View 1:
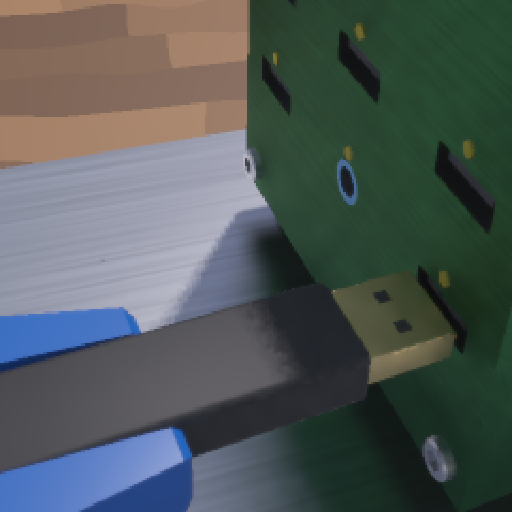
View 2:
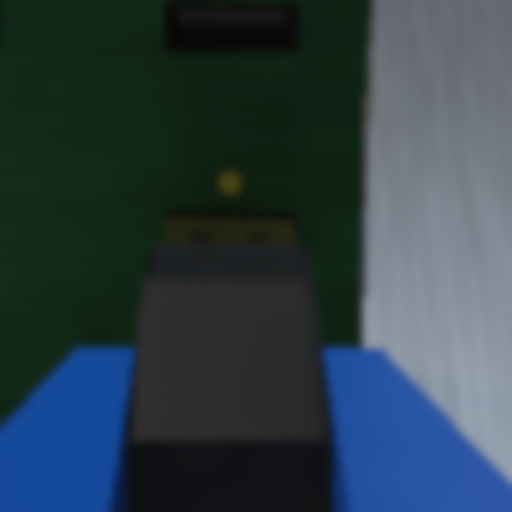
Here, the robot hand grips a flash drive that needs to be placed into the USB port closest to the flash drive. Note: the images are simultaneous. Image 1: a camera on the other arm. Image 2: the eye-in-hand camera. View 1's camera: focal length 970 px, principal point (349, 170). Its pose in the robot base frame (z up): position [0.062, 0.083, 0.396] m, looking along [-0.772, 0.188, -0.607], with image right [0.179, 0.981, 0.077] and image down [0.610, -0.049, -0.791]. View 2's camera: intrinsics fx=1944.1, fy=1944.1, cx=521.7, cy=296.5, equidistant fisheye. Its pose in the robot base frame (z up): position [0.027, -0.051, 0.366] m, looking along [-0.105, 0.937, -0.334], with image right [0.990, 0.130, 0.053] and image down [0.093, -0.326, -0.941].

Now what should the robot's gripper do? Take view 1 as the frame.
It's lined up and straight, so guide it straight in.
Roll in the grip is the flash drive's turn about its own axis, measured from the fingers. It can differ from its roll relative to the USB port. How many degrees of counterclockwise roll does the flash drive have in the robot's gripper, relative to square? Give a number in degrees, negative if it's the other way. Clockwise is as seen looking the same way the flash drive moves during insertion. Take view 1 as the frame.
0
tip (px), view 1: (430, 311)
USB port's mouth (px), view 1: (440, 308)
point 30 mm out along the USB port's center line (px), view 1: (213, 377)
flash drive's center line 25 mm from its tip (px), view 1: (243, 369)
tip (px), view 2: (229, 241)
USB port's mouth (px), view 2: (229, 236)
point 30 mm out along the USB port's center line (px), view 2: (227, 353)
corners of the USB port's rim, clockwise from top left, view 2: (163, 210), (296, 211), (295, 261), (164, 260)
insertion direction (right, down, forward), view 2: [-0.14, -0.34, 0.93]
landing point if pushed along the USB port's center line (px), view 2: (229, 236)
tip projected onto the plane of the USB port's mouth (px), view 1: (440, 308)
